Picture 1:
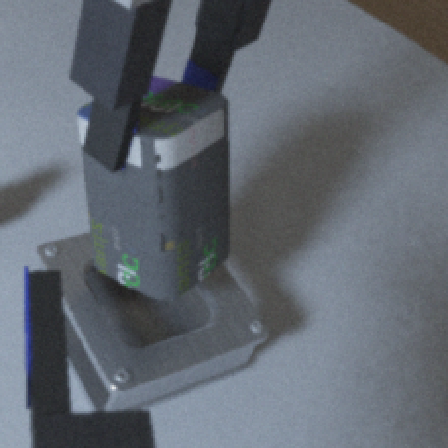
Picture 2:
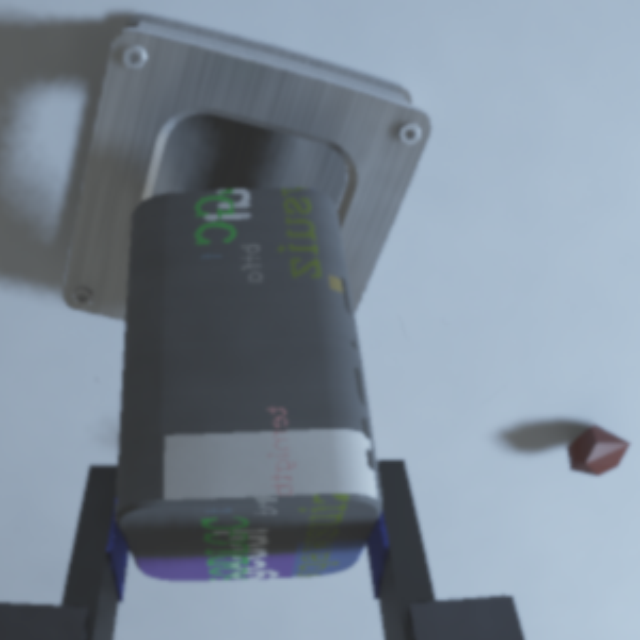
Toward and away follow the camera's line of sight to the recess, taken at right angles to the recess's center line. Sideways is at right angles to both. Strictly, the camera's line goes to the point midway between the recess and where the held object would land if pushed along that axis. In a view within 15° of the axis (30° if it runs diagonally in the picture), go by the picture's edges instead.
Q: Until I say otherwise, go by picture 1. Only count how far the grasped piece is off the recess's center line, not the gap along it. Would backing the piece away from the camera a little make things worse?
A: Yes

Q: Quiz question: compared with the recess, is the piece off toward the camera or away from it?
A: Away from it

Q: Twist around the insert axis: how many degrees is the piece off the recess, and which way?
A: 17.4°, counterclockwise

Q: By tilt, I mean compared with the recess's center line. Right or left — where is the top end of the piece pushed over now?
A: It is pushed over to the left.

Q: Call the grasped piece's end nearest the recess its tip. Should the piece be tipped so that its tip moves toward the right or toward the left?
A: Its tip should move toward the left.

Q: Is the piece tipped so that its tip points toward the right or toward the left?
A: Its tip points toward the right.

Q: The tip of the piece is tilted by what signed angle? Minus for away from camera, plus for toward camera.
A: +7.9°

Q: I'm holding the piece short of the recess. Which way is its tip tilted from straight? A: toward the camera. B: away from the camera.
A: A

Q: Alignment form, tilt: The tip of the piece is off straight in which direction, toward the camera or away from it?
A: The tip is off straight by 7.9° toward the camera.

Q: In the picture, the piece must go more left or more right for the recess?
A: More right

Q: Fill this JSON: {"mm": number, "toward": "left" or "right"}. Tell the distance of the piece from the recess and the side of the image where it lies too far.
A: {"mm": 1.1, "toward": "left"}
